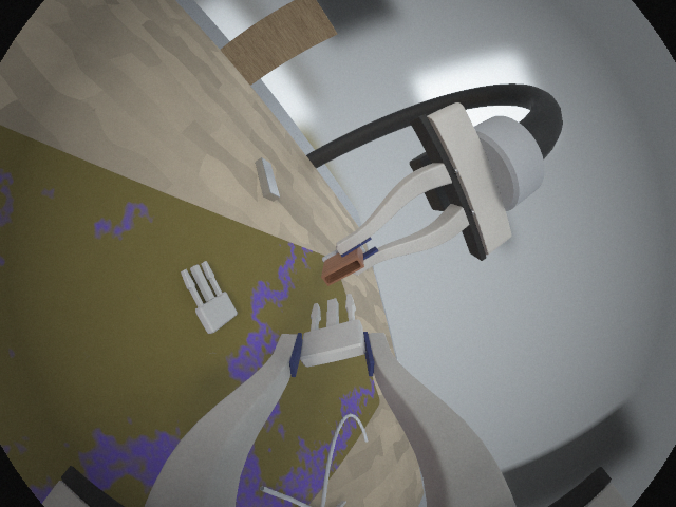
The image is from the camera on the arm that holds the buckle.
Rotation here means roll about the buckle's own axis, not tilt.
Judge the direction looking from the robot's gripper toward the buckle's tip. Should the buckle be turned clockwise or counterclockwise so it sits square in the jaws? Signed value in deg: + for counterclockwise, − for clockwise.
-18
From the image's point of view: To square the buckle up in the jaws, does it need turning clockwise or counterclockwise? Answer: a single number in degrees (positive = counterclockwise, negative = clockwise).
-18
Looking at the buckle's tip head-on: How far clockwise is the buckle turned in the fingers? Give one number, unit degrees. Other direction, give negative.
18
